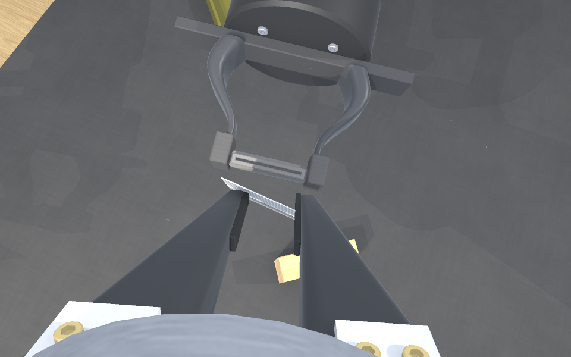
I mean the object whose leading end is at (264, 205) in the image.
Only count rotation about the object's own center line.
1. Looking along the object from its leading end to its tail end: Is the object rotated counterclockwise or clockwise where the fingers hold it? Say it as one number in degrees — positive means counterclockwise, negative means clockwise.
20
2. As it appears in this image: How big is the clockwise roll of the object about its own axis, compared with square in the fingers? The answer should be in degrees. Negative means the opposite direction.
20
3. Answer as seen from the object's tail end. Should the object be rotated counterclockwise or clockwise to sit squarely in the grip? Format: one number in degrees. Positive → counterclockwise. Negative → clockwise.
20
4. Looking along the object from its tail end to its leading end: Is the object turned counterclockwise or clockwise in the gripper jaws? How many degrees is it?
clockwise, 20°
